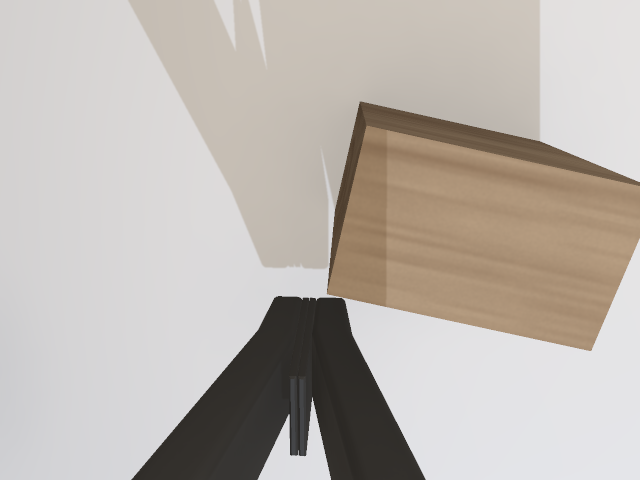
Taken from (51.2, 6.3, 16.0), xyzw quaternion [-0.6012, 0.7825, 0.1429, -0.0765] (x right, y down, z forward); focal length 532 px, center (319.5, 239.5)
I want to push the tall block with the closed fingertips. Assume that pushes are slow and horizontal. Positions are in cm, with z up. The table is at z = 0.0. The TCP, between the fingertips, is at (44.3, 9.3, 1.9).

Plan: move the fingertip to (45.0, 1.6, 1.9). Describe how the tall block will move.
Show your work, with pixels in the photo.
The push goes from (309, 330) to (572, 246).
In the photo, it goes mostly right.
The center of mass is at (454, 203). Projected to the push's height, it's at (445, 191).
The push's line passes below the center of mass.
Pushing right, below the center of mass, turns it counterclockwise.
Answer: It slides, and turns counterclockwise by about 25° (seen from above).

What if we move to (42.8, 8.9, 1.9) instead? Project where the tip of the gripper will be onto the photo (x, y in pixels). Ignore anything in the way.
(337, 369)

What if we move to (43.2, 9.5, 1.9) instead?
(311, 361)

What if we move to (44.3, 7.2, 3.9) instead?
(383, 351)

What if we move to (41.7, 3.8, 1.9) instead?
(510, 367)

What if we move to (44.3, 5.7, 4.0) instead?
(441, 341)
